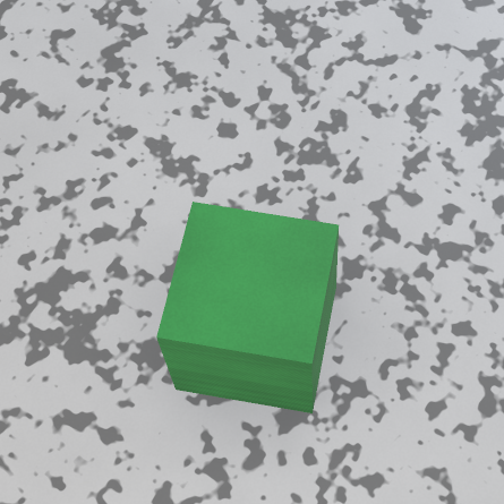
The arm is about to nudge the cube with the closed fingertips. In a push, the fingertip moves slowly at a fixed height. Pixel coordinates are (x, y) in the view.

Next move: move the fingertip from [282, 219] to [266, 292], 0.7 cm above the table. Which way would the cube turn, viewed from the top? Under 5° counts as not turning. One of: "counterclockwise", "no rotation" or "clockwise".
no rotation
